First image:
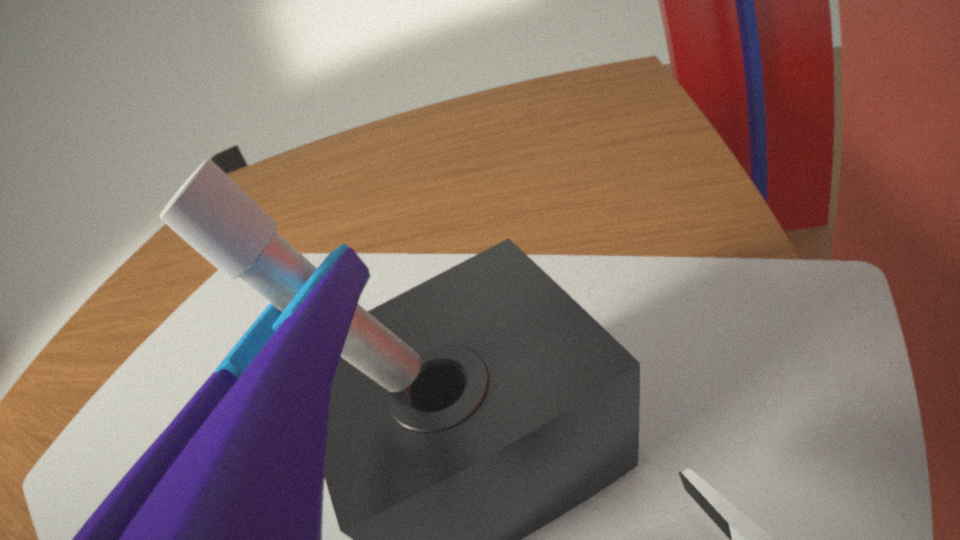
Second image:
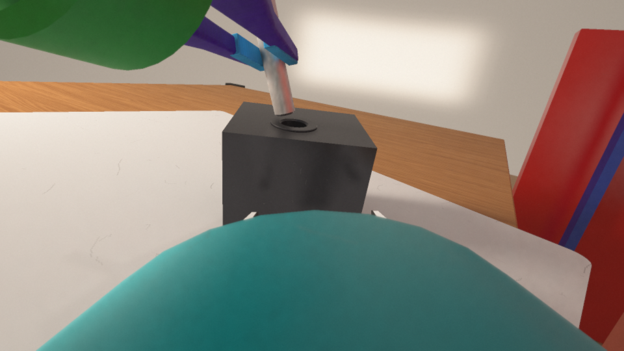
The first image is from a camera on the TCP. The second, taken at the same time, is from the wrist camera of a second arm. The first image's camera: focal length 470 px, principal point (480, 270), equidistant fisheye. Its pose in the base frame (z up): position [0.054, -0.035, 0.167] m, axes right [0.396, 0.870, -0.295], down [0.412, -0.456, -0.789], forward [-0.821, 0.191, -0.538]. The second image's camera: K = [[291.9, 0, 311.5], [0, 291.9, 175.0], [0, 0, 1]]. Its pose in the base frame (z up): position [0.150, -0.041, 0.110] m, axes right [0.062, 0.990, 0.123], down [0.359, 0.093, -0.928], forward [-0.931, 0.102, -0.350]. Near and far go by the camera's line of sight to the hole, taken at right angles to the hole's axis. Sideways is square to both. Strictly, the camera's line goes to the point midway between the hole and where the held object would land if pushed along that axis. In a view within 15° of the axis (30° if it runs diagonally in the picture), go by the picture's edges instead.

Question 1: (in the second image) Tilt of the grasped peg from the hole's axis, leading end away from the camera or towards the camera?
Towards
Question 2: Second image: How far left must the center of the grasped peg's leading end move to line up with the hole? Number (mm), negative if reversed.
-6.5
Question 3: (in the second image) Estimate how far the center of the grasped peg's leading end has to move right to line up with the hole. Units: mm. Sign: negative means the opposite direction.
6.5
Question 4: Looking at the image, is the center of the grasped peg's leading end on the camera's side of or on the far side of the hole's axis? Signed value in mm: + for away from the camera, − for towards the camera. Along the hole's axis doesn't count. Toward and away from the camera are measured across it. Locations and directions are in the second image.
6.6
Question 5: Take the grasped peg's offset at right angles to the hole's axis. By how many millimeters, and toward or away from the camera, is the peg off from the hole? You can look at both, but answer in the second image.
6.6 mm away from the camera.
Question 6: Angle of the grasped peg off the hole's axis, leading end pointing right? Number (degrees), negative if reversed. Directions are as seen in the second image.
17.8
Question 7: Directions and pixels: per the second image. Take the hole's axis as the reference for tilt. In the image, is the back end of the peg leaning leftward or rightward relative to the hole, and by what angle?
Leftward, 17.8°
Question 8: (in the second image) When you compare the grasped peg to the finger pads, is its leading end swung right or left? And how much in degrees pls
0.0 deg
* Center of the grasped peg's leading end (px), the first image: (405, 373)
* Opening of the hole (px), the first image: (435, 384)
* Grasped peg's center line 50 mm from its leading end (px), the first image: (278, 271)
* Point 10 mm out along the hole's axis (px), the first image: (424, 363)
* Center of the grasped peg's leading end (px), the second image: (285, 114)
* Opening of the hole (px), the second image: (294, 122)
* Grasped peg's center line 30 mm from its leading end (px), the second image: (275, 69)
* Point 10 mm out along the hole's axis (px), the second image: (295, 108)
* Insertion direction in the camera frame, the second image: [-0.13, 0.89, 0.44]
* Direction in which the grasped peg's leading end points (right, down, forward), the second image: [0.18, 0.91, 0.37]
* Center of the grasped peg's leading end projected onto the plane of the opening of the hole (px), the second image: (284, 119)
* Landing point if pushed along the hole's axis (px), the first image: (409, 380)
